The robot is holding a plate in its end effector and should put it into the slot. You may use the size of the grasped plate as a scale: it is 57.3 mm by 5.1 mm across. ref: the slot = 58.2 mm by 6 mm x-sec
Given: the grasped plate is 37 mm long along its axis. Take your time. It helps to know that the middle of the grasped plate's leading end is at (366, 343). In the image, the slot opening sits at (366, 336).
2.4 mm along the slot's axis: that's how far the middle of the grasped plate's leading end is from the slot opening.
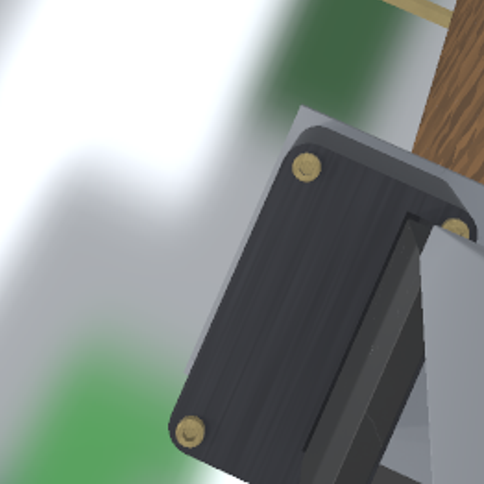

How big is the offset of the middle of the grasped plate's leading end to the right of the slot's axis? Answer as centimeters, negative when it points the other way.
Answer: -0.02

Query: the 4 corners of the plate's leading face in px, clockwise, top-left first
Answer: (408, 218), (429, 227), (324, 468), (302, 458)

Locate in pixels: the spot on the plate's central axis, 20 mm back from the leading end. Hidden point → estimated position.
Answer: (368, 387)

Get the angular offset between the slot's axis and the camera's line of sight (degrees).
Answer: 22

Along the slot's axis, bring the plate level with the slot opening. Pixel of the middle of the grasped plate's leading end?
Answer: (366, 338)

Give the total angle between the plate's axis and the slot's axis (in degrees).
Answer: 0
